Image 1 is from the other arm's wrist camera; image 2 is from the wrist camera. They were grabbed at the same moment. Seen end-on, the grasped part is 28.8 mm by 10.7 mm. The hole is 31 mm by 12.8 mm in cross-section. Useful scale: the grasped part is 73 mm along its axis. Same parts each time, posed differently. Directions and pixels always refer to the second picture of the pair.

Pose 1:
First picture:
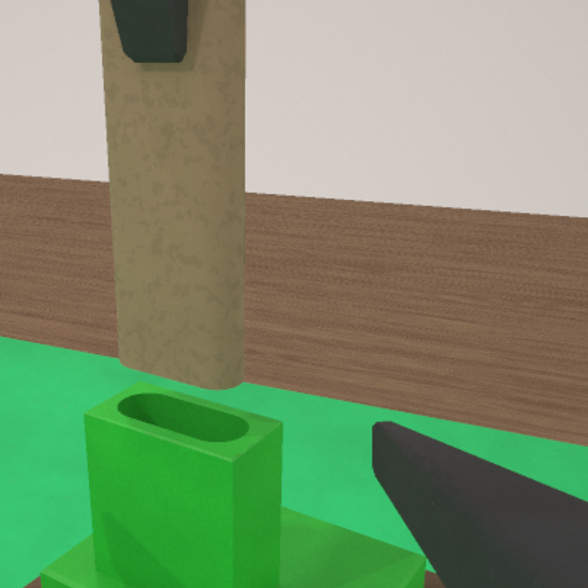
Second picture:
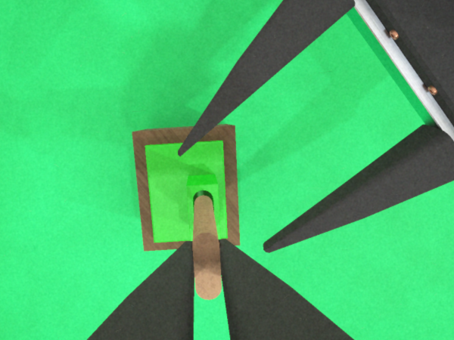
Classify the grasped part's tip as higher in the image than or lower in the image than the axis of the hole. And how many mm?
0.0 mm
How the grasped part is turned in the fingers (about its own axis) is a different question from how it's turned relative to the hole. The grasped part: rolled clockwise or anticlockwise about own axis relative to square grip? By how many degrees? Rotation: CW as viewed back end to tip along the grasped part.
0 deg
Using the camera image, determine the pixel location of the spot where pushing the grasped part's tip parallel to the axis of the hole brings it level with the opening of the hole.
[204, 214]

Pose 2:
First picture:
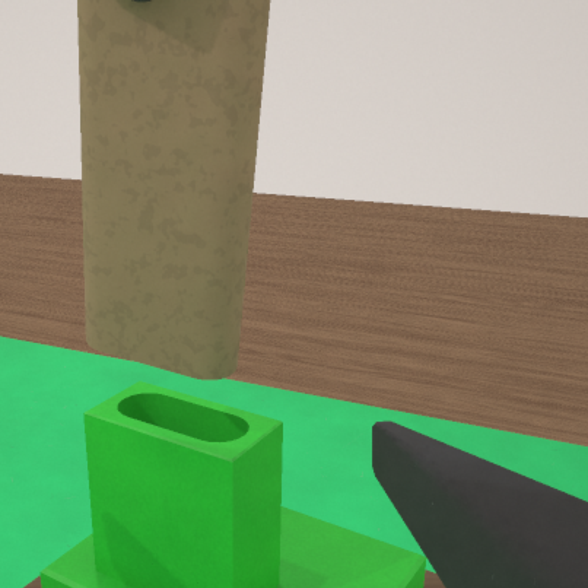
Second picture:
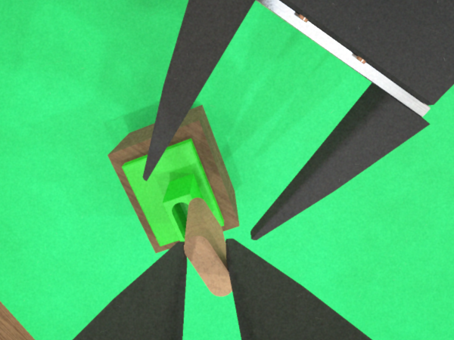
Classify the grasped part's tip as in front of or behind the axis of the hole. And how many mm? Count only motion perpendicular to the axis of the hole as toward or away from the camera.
In front, 15.1 mm
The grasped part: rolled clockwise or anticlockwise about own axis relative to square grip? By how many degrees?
Anticlockwise, 29 deg
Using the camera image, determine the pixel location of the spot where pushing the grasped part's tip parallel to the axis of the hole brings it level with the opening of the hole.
[206, 204]

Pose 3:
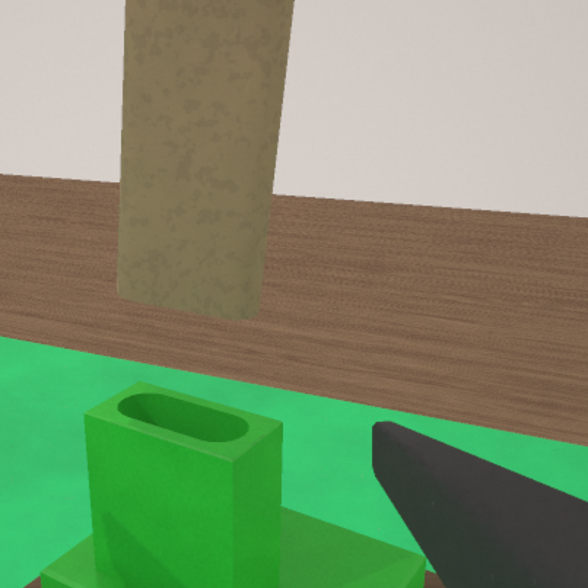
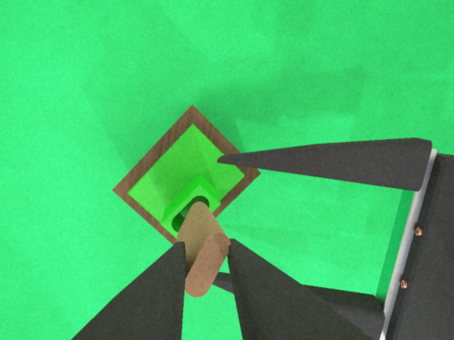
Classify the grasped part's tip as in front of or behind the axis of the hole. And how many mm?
In front, 1.6 mm
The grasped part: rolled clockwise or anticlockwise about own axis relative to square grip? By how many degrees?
Clockwise, 30 deg
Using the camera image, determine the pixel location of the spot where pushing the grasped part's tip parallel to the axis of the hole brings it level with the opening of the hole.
[192, 212]

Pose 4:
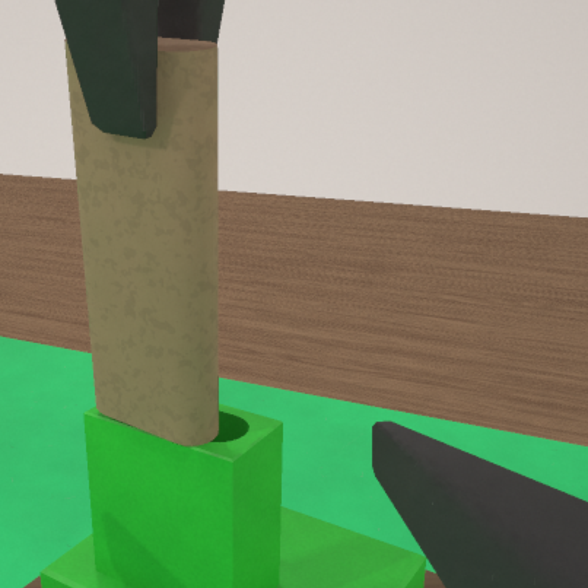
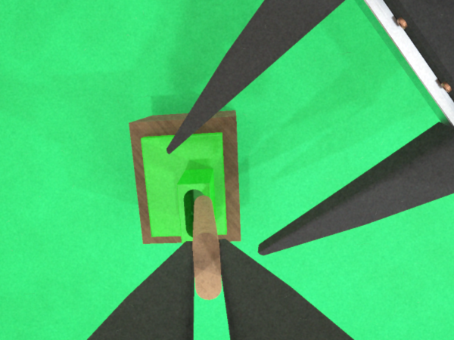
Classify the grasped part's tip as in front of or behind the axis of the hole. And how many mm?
Behind, 1.0 mm
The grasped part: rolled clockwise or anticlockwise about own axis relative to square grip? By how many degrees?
0 deg
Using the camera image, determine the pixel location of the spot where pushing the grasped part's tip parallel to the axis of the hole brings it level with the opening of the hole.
[204, 218]

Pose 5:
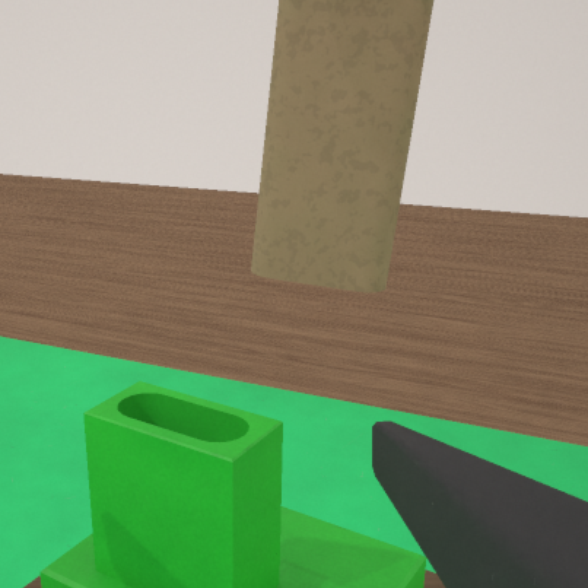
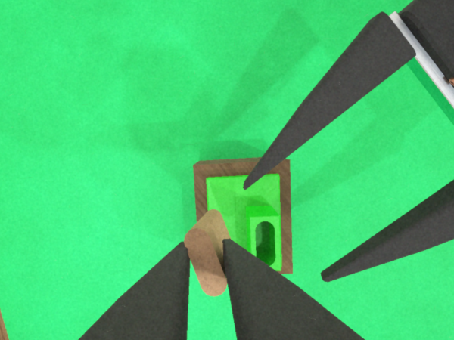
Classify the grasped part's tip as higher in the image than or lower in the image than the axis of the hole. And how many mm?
Higher, 13.5 mm
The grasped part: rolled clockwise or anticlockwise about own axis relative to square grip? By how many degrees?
Anticlockwise, 18 deg
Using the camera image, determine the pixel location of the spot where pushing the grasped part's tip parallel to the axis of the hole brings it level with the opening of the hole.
[219, 223]

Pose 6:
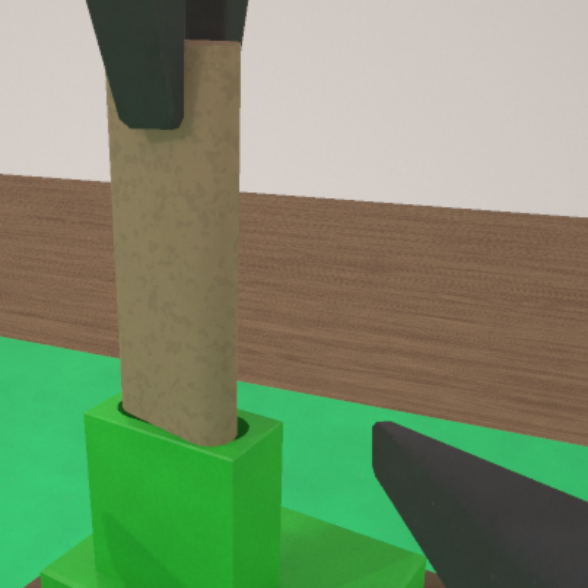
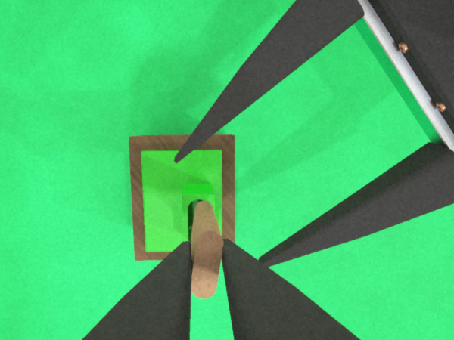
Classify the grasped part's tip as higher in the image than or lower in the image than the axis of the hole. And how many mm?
Higher, 0.5 mm
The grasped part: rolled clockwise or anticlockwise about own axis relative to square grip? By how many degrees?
Clockwise, 12 deg
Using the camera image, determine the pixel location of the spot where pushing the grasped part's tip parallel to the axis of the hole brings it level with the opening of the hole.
[201, 224]
